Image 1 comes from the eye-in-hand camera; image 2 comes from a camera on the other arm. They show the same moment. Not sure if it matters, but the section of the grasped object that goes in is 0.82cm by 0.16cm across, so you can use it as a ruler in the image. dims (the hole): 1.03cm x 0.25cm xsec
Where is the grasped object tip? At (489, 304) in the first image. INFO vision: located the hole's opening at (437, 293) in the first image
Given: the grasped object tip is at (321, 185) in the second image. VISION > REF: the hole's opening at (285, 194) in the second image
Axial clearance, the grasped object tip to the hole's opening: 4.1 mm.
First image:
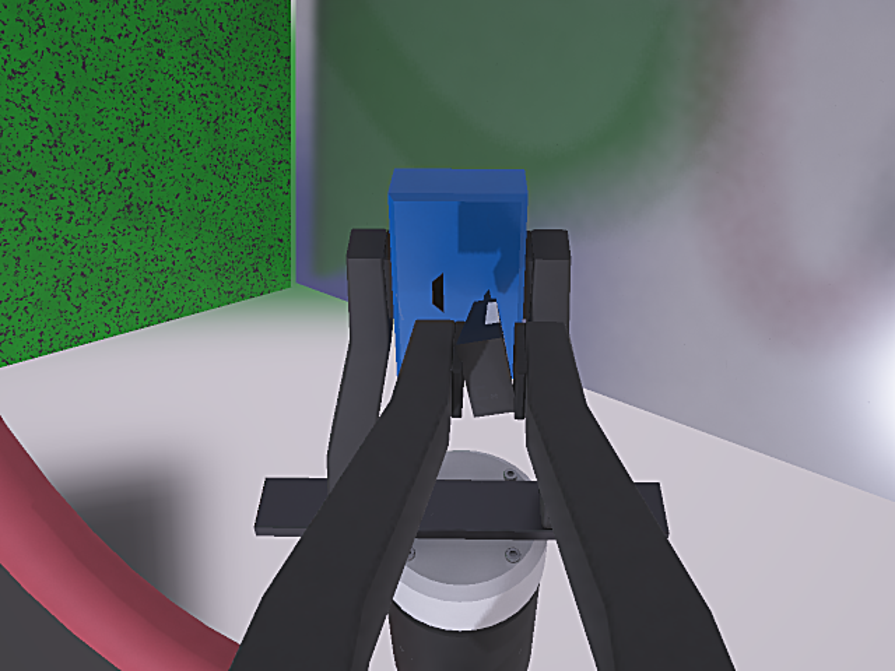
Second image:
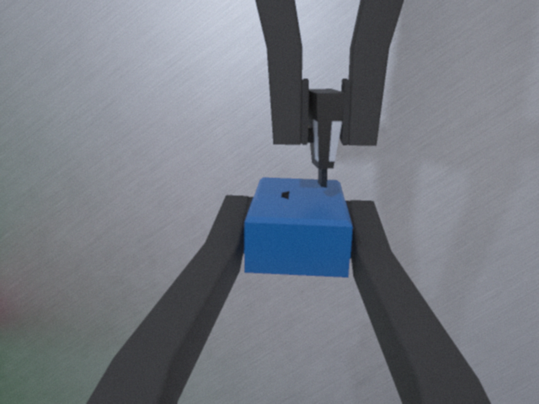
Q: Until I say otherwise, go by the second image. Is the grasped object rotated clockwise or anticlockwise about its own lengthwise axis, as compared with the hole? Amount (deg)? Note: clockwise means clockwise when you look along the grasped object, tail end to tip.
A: Anticlockwise, 12 degrees
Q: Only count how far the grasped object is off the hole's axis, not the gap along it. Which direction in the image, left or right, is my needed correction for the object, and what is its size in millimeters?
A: Left, 12.1 mm
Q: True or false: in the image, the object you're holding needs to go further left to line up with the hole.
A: True
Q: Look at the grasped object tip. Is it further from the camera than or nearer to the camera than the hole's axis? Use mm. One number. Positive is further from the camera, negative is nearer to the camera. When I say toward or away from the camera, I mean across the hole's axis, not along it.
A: -0.5
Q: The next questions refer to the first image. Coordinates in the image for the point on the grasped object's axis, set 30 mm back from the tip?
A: (487, 376)
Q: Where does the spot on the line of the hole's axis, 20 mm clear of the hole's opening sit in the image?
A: (433, 336)
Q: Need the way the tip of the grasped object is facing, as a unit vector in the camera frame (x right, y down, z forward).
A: [0.05, -0.50, 0.86]
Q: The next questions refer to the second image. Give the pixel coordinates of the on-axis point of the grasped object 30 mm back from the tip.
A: (324, 93)
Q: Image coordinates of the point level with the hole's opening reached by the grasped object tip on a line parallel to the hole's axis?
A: (321, 196)
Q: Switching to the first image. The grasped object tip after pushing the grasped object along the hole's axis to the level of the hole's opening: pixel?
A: (489, 295)
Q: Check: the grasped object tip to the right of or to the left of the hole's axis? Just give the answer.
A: Right
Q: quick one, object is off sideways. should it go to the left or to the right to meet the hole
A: to the left
